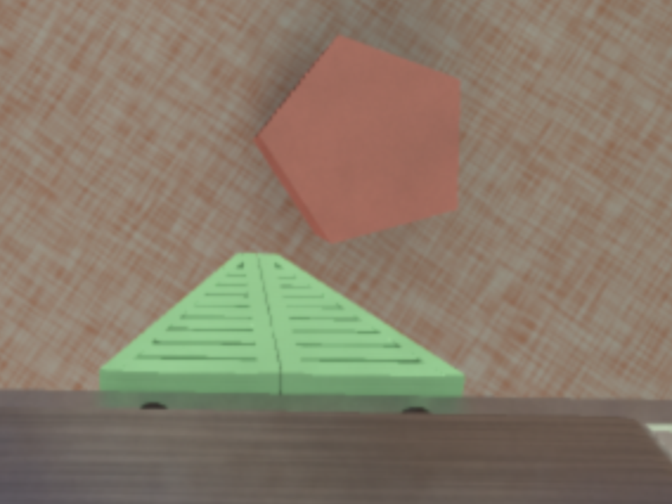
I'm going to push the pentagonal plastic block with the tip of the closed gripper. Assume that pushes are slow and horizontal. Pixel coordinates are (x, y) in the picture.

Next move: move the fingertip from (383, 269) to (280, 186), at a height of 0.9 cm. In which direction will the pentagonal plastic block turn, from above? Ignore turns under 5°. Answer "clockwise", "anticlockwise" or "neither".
clockwise
